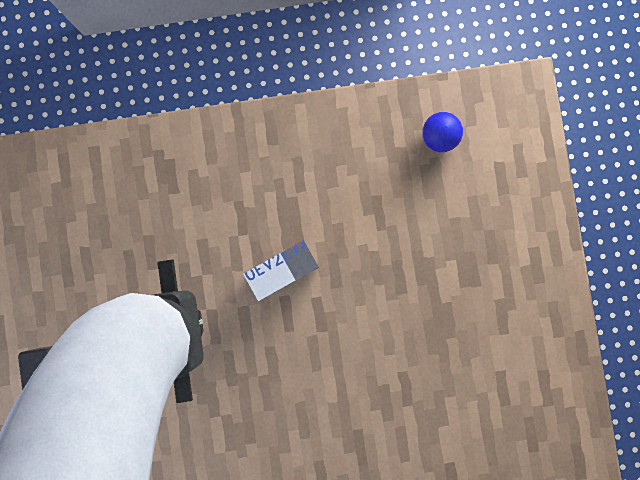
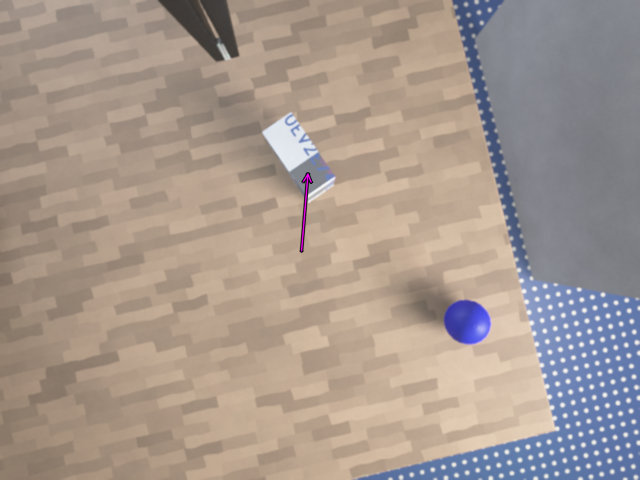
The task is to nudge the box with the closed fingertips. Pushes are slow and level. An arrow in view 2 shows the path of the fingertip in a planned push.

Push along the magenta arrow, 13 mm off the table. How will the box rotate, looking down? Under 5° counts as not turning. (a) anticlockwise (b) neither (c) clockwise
a
